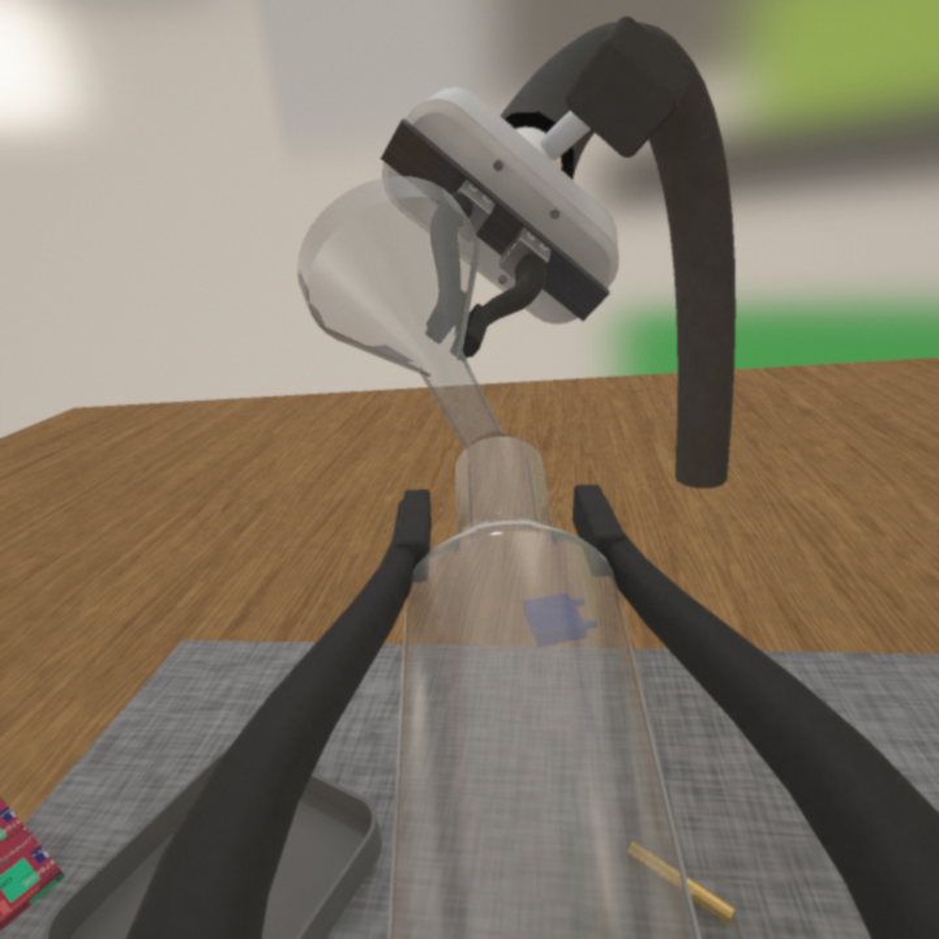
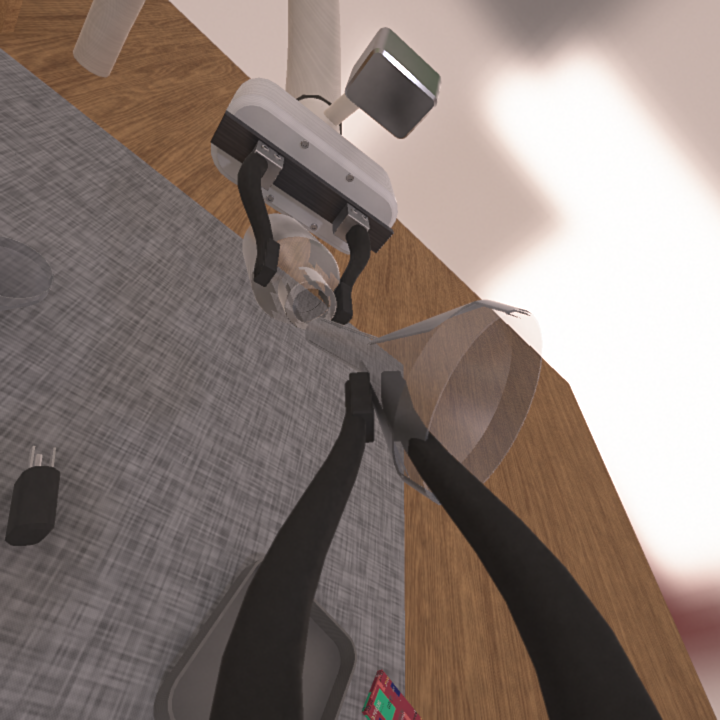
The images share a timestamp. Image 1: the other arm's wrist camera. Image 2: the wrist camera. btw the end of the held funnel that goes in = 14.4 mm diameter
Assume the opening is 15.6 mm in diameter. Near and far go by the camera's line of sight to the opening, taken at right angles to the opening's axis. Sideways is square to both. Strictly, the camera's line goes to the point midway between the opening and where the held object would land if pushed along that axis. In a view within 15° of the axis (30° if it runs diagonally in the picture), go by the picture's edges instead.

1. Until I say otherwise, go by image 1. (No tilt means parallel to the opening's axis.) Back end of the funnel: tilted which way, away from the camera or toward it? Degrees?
Toward the camera, 17°

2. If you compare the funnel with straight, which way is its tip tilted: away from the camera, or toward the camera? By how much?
Away from the camera, 17 degrees

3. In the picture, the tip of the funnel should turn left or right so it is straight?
left

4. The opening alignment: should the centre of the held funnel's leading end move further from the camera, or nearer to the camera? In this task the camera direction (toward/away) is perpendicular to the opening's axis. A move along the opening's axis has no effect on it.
nearer
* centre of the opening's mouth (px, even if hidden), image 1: [498, 467]
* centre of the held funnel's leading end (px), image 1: [485, 444]
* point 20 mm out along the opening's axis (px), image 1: [494, 415]
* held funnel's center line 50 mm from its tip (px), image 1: [417, 319]
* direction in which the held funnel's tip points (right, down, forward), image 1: [0.41, 0.80, -0.43]
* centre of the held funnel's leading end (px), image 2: [316, 331]
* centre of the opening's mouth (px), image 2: [311, 306]
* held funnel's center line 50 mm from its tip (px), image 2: [413, 375]
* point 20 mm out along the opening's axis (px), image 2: [321, 323]
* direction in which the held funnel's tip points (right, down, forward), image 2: [-0.69, -0.33, 0.65]
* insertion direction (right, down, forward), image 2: [-0.28, -0.42, 0.86]
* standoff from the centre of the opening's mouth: 13.7 mm
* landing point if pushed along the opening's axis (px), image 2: [310, 319]
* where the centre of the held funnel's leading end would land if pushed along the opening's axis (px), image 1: [488, 480]

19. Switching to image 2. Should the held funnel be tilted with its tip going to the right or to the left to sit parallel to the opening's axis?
right

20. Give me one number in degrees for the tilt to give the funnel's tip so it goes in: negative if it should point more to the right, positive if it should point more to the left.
-24°
